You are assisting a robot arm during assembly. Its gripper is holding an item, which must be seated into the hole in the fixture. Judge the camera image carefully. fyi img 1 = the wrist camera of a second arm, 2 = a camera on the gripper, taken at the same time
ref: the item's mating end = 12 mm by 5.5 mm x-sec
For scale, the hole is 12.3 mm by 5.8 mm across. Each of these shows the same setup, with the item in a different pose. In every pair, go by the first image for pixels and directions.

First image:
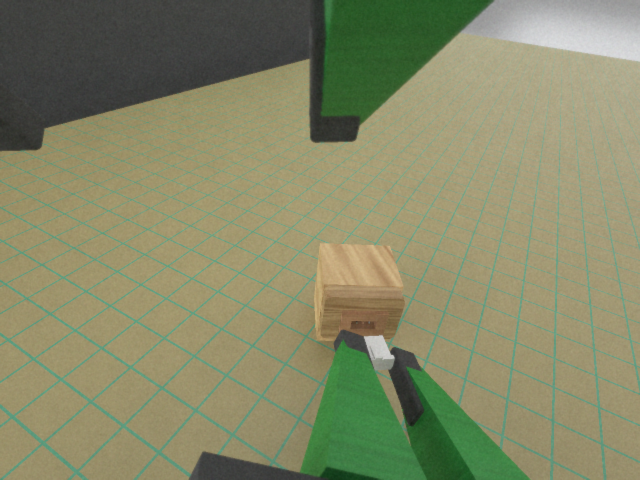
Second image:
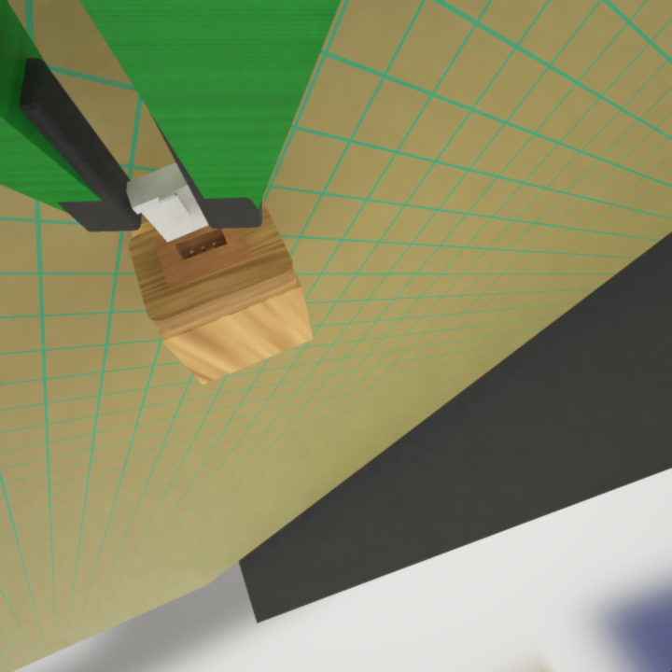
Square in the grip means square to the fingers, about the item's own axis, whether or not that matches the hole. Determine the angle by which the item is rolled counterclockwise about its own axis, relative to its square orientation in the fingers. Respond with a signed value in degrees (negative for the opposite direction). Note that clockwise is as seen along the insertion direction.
21
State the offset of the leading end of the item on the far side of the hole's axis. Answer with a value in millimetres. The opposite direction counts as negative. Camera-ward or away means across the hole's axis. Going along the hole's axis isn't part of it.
-3.9

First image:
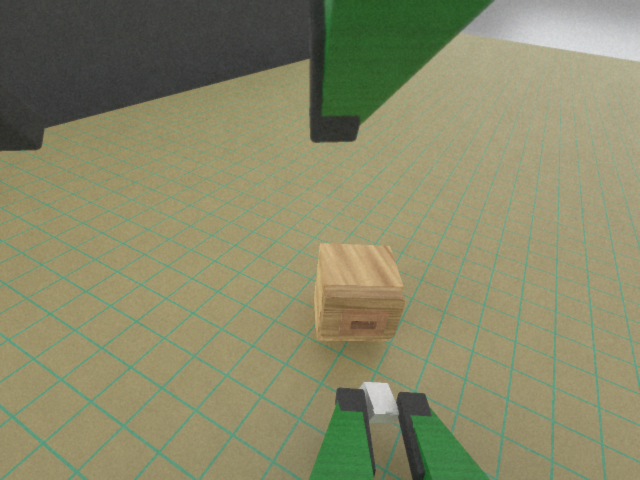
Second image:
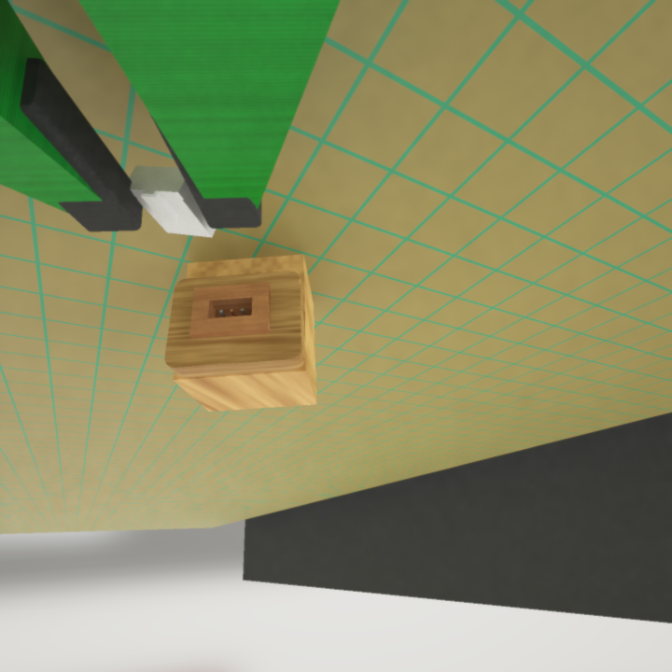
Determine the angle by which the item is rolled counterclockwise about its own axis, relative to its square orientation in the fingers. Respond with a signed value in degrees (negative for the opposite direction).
-20
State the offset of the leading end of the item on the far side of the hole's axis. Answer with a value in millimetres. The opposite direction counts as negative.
4.4
